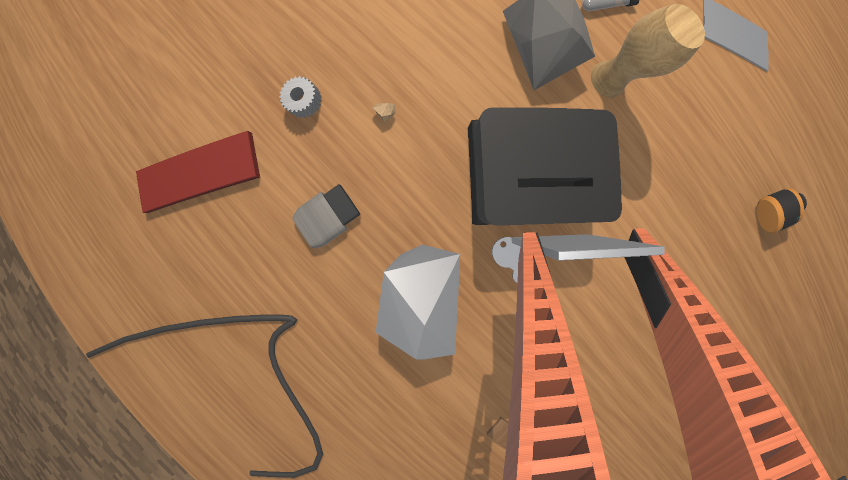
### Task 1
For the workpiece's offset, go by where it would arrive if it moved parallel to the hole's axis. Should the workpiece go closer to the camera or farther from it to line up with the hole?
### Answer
Farther
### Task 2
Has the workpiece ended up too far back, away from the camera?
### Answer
No
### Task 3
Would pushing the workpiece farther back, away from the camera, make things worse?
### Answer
No
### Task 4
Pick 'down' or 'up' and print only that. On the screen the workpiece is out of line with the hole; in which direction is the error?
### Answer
down
